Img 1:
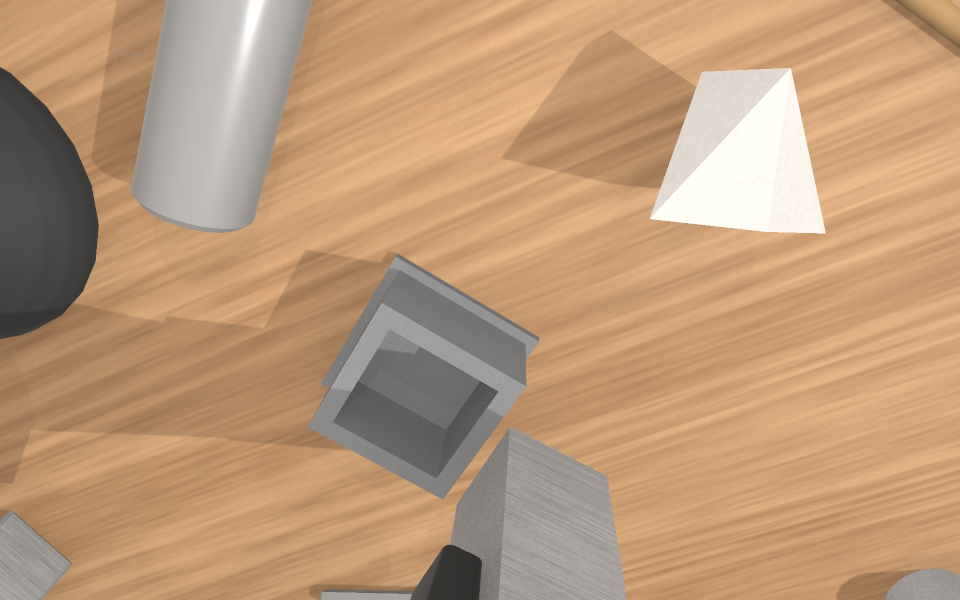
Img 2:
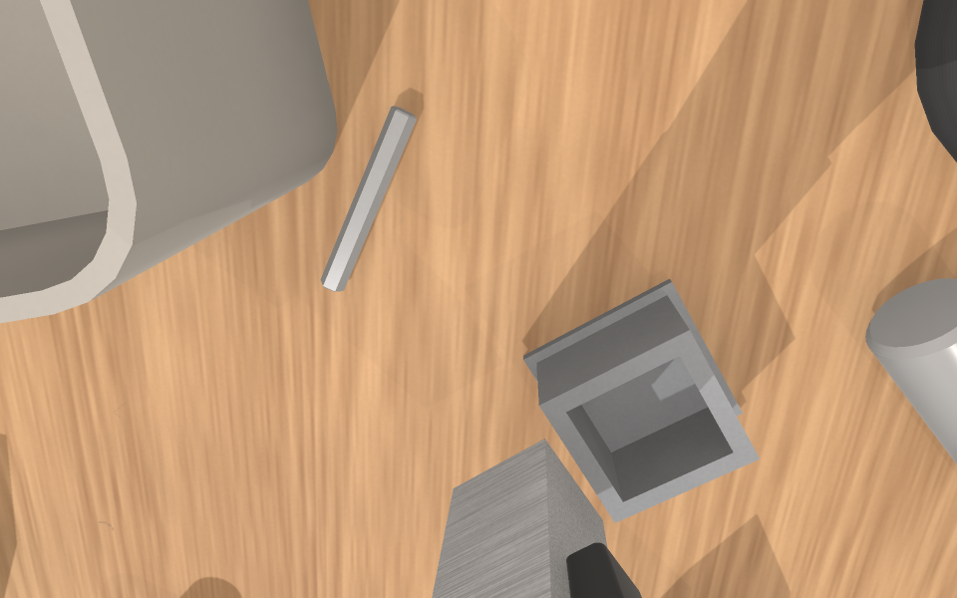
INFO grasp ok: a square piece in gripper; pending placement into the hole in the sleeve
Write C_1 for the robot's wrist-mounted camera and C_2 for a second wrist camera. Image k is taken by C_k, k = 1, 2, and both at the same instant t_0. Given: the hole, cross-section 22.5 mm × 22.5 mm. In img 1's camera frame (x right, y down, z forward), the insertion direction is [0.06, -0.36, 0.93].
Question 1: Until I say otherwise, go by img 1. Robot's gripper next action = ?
Turn the square piece 2.7° clockwise, as seen from its tail end. Move the square piece 22.9 mm to the left and 11.3 mm nearer to the camera. Then guide it straight in.

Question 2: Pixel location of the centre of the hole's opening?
(414,407)

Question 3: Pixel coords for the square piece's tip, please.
(530,487)

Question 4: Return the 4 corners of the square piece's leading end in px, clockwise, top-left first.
(511,429), (600,474), (547,541), (463,499)

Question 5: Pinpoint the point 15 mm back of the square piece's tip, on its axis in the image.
(529,546)

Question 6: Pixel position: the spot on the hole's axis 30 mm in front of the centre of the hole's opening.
(381,515)

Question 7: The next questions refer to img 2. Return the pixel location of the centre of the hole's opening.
(650,432)

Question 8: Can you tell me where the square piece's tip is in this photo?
(528,501)

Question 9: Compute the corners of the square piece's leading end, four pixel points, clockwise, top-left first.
(459,487), (543,441), (596,516), (513,557)

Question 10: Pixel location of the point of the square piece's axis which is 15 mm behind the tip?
(527,556)

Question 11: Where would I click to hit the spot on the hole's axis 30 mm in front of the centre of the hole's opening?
(690,545)

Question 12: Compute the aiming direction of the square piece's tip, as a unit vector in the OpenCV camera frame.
[0.08, -0.31, 0.95]

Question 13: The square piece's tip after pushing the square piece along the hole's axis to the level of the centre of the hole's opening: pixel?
(527,488)

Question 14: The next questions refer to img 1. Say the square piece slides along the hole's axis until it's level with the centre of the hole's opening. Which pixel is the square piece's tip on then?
(530,473)
